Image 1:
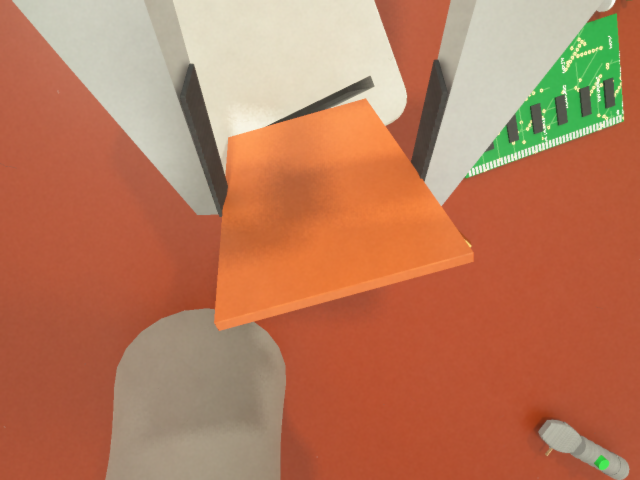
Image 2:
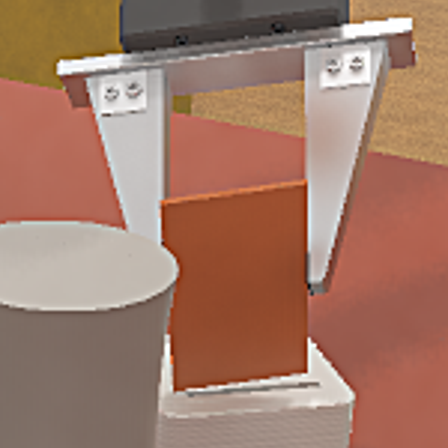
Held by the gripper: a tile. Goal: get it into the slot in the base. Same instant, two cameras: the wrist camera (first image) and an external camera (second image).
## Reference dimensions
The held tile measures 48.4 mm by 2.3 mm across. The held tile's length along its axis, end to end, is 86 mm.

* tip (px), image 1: [297, 120]
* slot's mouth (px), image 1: [309, 111]
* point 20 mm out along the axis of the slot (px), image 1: [321, 110]
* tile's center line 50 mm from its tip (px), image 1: [317, 194]
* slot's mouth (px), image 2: [253, 389]
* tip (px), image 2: [239, 380]
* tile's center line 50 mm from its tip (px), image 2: [236, 275]
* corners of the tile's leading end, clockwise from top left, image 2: [172, 388], [305, 369], [306, 373], [173, 392]
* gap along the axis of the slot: 4.1 mm
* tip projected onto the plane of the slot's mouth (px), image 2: [238, 391]
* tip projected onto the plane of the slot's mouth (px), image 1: [295, 120]
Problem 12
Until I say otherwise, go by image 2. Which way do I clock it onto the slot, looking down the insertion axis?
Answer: Counterclockwise
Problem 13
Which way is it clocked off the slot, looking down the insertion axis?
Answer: Clockwise
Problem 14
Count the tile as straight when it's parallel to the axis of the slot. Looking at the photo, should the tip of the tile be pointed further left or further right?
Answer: It should be pointed further left.
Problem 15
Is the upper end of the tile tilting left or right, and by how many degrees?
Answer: Left, 5 degrees
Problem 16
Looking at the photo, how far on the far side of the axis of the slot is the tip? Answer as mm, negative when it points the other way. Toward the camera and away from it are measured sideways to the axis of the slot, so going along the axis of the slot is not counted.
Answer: -2.6
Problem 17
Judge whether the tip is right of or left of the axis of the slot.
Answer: left
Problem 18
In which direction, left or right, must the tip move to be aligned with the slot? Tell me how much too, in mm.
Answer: right, 5.1 mm
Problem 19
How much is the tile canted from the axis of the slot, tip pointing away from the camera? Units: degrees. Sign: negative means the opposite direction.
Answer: 20
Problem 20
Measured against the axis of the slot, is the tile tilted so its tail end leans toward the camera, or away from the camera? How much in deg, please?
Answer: toward, 20 degrees
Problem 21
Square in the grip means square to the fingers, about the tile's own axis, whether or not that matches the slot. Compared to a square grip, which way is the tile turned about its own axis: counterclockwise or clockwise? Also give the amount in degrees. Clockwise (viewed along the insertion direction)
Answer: counterclockwise, 12 degrees
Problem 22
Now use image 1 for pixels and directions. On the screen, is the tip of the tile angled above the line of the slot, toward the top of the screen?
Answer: Yes
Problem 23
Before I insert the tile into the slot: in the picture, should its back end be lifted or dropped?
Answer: Lifted
